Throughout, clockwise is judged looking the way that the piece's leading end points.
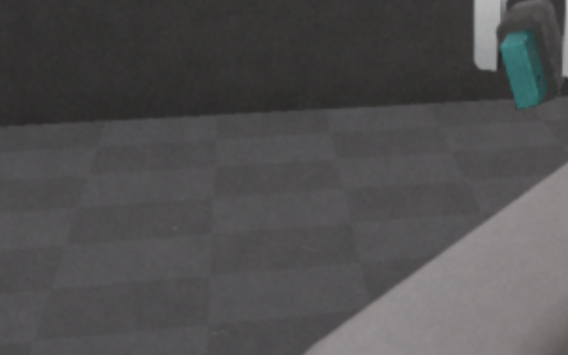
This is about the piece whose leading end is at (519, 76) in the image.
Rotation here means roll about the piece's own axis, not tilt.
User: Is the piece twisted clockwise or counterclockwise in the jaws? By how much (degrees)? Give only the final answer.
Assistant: clockwise, 19°

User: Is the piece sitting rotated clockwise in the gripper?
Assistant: yes
